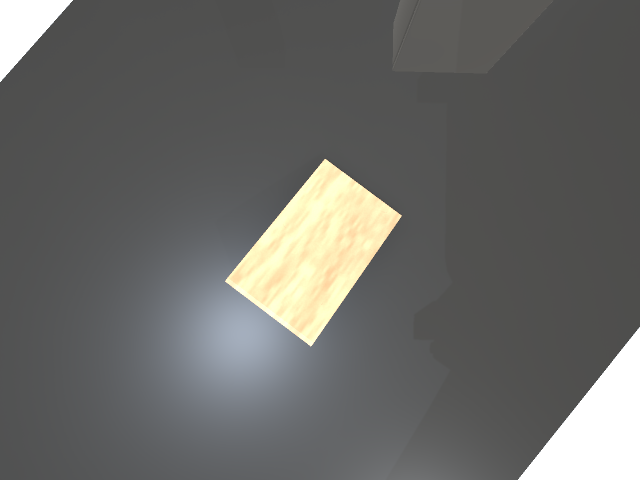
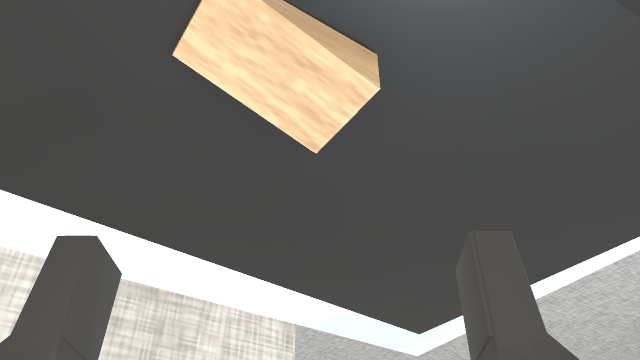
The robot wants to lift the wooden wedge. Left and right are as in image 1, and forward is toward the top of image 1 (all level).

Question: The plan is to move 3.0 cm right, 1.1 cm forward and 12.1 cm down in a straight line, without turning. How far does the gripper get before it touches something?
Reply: About 12.0 cm
